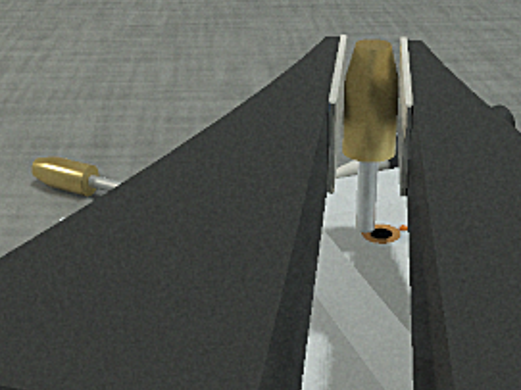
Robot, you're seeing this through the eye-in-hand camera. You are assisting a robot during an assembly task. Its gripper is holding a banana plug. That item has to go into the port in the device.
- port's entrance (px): (381, 233)
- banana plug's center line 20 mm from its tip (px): (369, 142)
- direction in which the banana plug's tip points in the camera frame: [-0.04, 0.97, 0.25]
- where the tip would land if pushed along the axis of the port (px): (364, 236)
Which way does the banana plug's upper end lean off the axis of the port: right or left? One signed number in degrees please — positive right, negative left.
0
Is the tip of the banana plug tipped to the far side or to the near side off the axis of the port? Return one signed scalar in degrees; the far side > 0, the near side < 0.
0
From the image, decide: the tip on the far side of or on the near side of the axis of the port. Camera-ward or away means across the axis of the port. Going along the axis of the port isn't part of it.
near side
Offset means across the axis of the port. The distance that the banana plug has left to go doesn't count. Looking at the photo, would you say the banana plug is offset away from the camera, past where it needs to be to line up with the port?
No
